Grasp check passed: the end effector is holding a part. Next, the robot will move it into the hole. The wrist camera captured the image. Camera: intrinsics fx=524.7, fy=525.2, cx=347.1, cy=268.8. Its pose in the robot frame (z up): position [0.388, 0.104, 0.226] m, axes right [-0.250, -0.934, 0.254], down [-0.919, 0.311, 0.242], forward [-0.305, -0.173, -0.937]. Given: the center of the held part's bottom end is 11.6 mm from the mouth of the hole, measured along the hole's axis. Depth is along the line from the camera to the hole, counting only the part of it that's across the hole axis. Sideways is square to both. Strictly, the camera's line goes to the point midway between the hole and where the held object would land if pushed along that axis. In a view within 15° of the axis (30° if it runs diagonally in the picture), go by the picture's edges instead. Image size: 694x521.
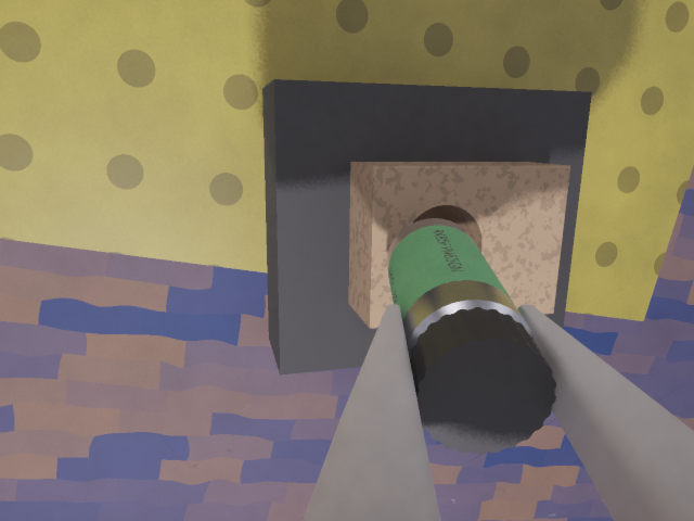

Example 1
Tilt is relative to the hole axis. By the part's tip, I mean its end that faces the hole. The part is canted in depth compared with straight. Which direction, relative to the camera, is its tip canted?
Away from the camera
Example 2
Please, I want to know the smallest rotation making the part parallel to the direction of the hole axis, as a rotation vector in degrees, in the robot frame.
[16, 5, 0]
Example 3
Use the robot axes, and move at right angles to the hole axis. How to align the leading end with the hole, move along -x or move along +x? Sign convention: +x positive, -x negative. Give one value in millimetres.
-2
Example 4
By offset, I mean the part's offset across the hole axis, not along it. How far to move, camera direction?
8 mm away from the camera.
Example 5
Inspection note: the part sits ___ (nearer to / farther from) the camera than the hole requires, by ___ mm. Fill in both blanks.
Nearer to, 8 mm
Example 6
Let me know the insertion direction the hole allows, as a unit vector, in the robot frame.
[0.00, 0.00, -1.00]
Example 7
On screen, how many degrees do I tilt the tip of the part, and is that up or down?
14°, down
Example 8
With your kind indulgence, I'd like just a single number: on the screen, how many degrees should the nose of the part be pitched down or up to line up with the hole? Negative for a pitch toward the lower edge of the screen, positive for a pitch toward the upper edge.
-14°
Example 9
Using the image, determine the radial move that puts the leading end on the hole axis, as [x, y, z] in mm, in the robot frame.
[-1.9, -9.4, 0.0]
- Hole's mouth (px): (443, 247)
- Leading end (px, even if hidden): (430, 258)
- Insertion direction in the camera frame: [-0.25, -0.24, 0.94]
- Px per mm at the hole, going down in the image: 3.0
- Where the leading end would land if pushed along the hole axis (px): (416, 251)
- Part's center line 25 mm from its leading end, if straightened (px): (468, 279)
